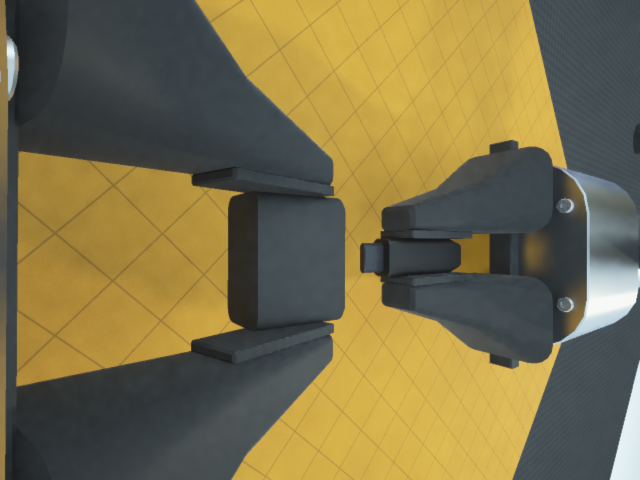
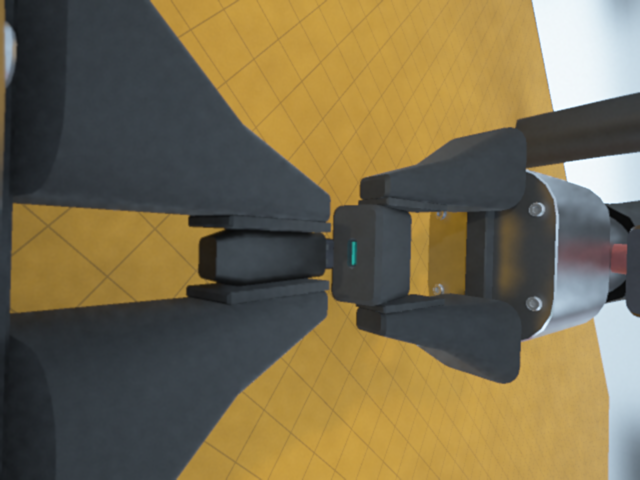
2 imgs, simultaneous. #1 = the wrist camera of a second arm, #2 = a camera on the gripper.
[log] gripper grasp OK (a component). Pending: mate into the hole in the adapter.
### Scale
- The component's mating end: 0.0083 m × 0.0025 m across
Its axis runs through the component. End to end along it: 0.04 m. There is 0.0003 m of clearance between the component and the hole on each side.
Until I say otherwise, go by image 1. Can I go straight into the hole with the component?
Yes. It's lined up and straight, so guide it straight in.
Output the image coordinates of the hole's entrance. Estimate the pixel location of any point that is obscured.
(327, 259)
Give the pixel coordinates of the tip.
(362, 258)
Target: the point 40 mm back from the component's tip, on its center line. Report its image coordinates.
(454, 255)
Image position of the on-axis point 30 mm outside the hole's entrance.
(408, 256)
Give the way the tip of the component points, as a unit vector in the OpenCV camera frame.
[-0.83, 0.00, -0.56]
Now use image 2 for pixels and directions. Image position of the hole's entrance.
(352, 253)
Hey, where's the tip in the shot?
(330, 253)
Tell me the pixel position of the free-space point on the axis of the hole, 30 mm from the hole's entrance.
(286, 255)
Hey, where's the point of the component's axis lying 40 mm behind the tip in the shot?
(208, 258)
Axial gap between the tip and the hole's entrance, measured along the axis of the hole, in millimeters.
11.7 mm
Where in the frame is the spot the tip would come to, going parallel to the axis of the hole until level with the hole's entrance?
(351, 253)
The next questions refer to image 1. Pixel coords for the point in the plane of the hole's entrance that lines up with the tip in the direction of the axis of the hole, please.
(327, 259)
